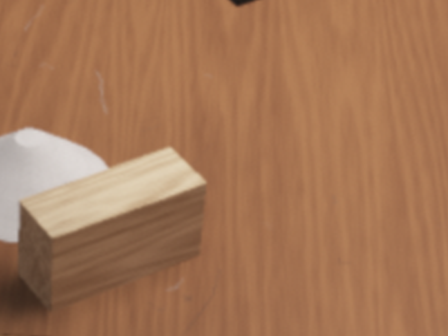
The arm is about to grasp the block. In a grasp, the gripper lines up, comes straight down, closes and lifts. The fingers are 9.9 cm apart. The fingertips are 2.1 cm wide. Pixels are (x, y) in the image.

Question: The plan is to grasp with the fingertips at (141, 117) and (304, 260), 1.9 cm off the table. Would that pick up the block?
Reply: No.
